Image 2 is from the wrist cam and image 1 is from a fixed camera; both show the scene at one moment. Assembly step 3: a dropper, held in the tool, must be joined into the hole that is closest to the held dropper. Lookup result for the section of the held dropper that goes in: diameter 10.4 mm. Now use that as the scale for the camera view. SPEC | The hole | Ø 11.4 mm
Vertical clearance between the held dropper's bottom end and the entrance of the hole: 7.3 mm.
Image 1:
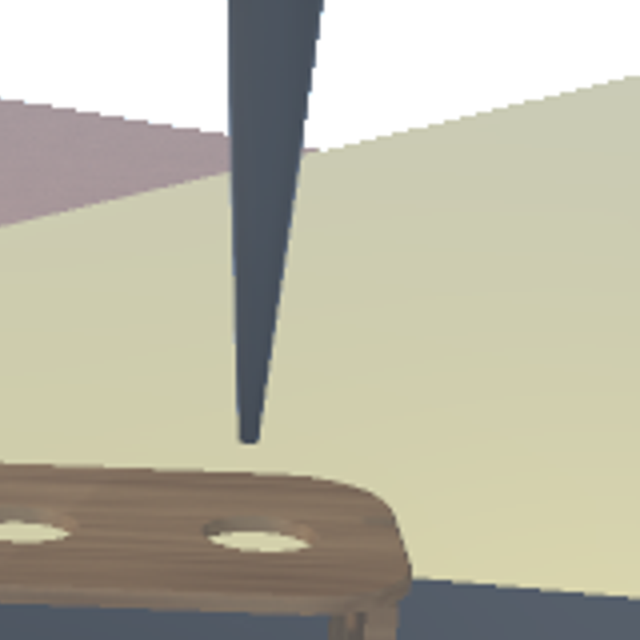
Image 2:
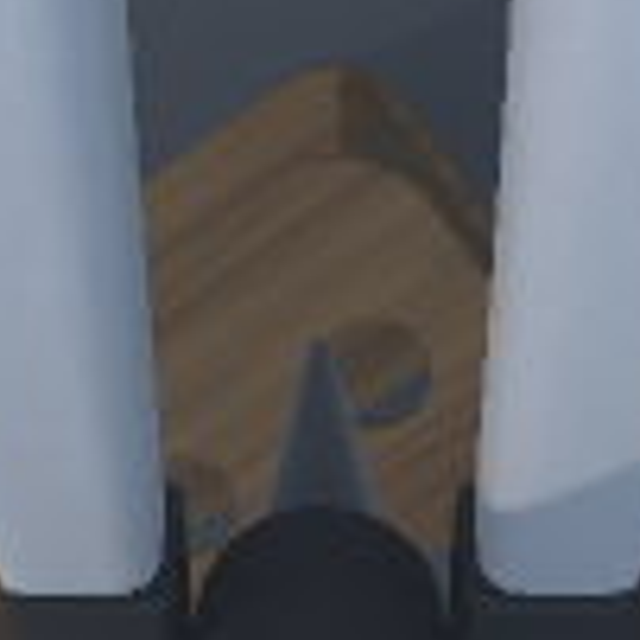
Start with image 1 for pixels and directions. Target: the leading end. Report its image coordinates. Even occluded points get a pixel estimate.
(248,441)
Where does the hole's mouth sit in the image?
(259,533)
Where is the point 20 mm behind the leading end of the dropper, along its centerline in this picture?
(260,243)
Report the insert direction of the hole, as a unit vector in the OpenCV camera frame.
[-0.04, 0.95, 0.29]
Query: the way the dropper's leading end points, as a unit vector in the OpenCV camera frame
[-0.04, 0.95, 0.29]
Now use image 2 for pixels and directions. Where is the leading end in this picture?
(319,348)
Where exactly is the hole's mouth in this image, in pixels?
(373,374)
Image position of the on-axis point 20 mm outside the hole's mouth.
(381,457)
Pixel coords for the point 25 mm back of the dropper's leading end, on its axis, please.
(319,458)
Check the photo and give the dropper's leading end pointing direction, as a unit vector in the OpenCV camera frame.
[-0.01, -0.53, 0.84]
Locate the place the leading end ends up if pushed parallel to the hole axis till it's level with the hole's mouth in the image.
(319,322)
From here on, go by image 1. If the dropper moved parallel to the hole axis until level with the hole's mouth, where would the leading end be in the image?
(244,511)
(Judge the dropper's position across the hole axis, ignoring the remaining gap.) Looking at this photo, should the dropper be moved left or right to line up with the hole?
It should be moved right.
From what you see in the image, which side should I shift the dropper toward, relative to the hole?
The right
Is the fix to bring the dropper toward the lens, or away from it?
Toward the lens, 7.1 mm.
